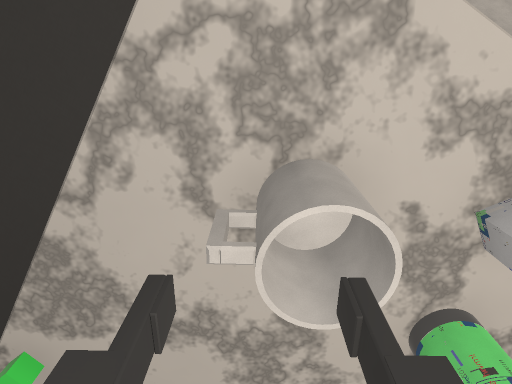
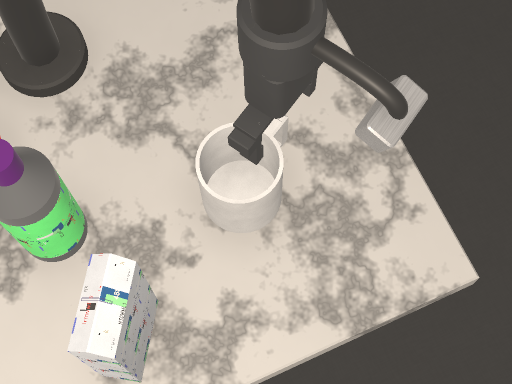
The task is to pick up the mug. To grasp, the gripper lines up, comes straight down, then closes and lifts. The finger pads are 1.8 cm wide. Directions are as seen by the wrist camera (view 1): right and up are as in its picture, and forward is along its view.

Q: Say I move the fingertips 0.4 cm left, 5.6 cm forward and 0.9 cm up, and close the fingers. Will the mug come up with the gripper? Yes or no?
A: Yes
